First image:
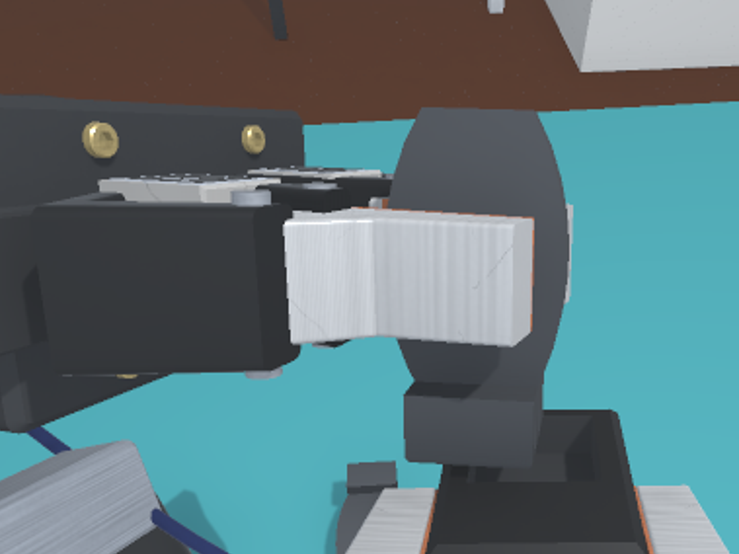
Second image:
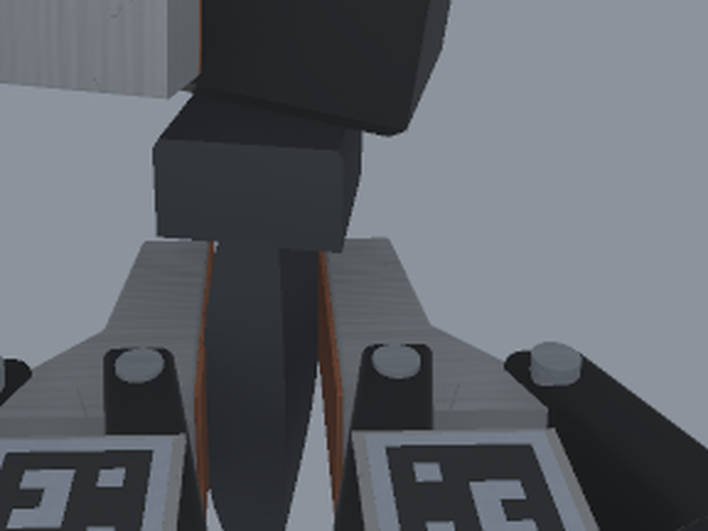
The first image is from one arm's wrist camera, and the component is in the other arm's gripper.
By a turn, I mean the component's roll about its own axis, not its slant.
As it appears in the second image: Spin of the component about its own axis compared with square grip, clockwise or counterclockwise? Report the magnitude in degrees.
11.7° clockwise
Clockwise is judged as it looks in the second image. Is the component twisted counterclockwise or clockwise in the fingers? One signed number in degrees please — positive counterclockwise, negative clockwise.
-11.7
